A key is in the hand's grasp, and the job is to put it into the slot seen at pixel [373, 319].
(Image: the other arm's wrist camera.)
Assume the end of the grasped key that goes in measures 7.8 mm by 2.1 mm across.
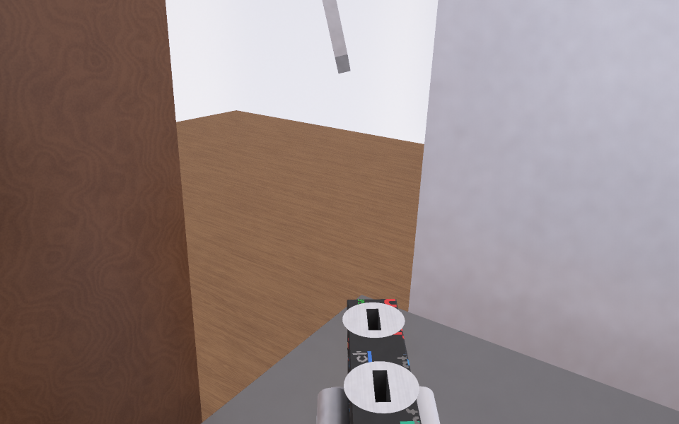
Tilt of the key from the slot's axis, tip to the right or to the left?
Right

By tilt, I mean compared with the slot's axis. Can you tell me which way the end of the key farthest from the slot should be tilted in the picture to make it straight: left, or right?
Right

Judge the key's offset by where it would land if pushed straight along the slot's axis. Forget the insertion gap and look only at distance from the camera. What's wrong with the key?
Too close to the camera.

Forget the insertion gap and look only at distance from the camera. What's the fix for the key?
Move it away from the camera.

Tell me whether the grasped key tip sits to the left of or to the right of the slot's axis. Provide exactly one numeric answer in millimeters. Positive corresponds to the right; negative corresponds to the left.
-5.7

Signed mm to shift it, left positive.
-5.7 mm

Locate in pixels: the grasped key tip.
(344, 71)

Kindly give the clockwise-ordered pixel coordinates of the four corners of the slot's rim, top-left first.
(366, 308), (378, 308), (381, 330), (368, 330)

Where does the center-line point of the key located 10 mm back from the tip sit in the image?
(330, 9)

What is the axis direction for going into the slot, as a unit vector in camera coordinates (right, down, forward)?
[0.01, 0.93, 0.37]

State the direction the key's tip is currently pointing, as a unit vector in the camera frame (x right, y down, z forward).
[0.22, 0.90, 0.38]

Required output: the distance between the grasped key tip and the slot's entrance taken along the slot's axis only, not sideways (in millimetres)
54.2 mm

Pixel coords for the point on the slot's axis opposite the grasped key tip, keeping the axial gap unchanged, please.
(376, 66)

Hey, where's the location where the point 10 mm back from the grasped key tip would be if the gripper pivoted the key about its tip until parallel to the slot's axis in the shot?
(343, 7)
